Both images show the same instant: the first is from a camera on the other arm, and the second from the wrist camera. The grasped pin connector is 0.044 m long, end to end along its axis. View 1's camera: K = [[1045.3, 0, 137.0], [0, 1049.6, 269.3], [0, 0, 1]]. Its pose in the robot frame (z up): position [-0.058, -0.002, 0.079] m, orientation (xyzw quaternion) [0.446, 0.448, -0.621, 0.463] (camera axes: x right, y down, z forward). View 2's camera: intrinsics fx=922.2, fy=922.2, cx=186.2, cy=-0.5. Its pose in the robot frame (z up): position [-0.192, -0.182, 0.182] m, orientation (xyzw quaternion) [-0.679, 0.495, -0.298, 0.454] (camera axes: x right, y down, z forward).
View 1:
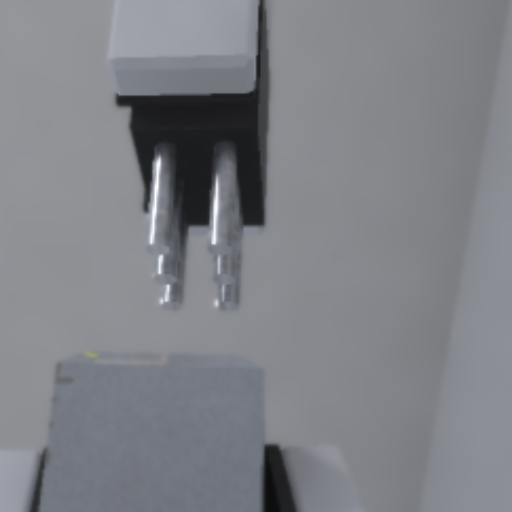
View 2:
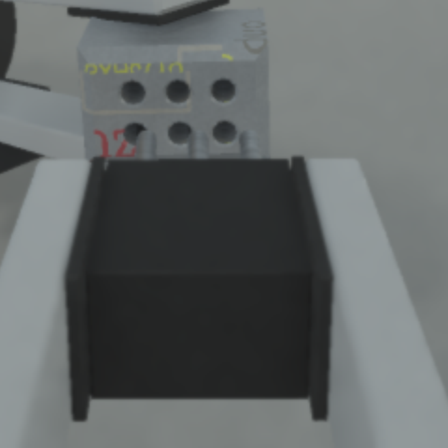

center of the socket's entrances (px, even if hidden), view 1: [181, 401]
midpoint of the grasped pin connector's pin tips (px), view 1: [194, 279]
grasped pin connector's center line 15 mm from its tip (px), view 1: [200, 185]
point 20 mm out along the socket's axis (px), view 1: [190, 257]
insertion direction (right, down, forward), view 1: [-0.08, 0.89, -0.45]
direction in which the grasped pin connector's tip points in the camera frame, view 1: [-0.09, 0.88, -0.47]
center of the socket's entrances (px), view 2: [178, 113]
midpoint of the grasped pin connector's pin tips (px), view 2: [198, 162]
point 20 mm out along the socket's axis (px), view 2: [172, 164]
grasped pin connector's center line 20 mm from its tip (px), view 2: [198, 228]
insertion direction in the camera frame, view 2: [0.04, -0.28, 0.96]
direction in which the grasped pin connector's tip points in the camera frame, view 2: [0.01, -0.28, 0.96]
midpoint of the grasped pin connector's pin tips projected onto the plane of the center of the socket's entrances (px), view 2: [201, 115]
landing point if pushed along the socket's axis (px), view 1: [187, 412]

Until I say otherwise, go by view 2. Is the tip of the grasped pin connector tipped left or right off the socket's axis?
left

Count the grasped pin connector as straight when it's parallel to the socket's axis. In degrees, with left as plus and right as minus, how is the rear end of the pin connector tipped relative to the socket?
-2°

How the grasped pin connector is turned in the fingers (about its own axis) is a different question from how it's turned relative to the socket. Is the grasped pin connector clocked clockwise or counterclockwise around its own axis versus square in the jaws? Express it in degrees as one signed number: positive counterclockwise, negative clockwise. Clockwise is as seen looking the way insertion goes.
0

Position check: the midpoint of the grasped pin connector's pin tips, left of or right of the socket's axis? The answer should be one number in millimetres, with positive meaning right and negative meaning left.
4

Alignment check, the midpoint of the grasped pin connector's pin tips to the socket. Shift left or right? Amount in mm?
4 mm left

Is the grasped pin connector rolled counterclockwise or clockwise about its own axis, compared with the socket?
clockwise

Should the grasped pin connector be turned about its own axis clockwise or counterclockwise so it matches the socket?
counterclockwise

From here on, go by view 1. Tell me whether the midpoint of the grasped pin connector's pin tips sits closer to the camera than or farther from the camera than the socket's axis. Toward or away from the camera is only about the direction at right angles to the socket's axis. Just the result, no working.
farther

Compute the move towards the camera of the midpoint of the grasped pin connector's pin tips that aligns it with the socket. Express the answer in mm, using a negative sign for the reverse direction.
4
